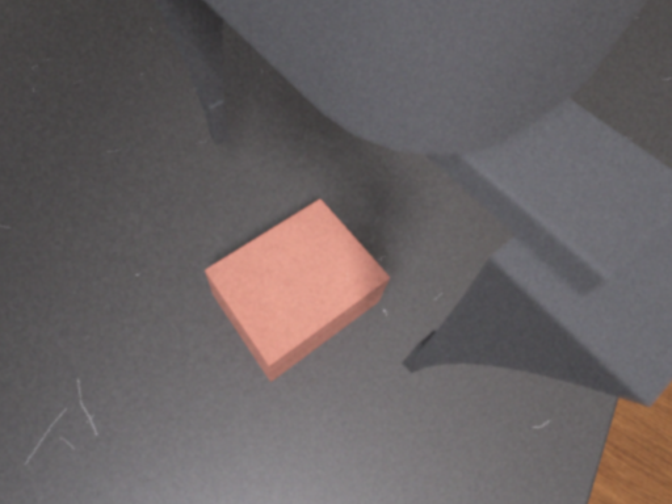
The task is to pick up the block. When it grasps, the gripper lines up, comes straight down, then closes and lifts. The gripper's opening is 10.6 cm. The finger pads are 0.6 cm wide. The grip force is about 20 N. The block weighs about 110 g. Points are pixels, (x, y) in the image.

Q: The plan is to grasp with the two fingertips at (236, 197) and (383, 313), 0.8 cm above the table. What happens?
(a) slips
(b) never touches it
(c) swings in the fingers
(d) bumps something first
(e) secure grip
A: e
